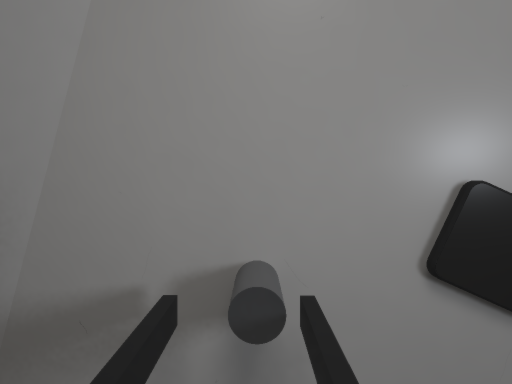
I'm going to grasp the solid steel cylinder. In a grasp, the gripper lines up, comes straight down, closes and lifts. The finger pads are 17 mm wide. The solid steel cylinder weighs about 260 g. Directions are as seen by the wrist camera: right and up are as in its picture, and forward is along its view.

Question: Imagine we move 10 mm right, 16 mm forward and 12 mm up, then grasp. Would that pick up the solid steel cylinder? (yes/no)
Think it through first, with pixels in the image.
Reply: Open fingertips: (199, 280) and (311, 280)
Their height above the table: 15 mm
Way in: clear.
The fingers overlap it by 34 mm from their tips.
Width at the pads: 29 mm
Once gripped, the pads press on it head-on.
Weight: about 260 g
Center of mass: (257, 296), 8 mm horizontally from the middle of where it's gripped
The pads can hold that.
Answer: yes
